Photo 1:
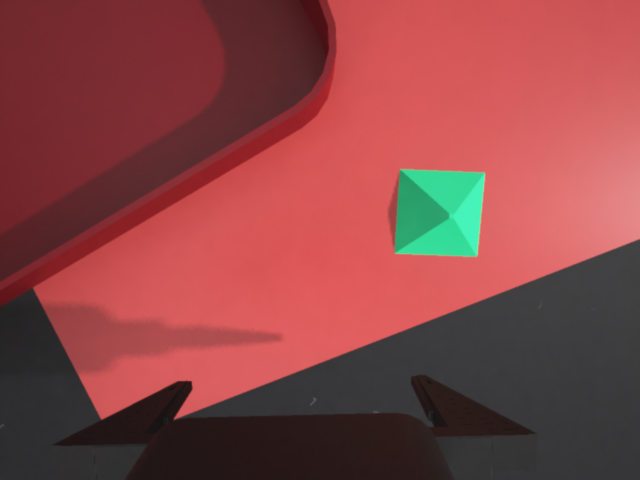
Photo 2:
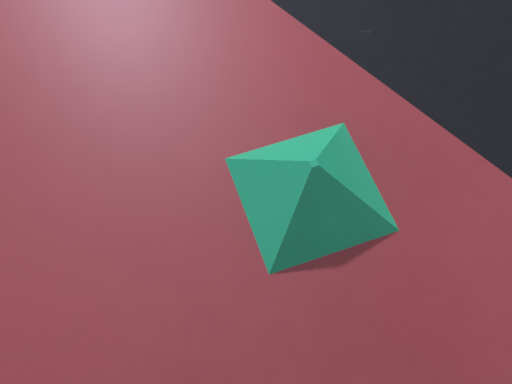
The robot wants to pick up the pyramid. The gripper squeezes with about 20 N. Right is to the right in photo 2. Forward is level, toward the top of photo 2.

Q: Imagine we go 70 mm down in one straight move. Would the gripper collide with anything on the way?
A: Yes.
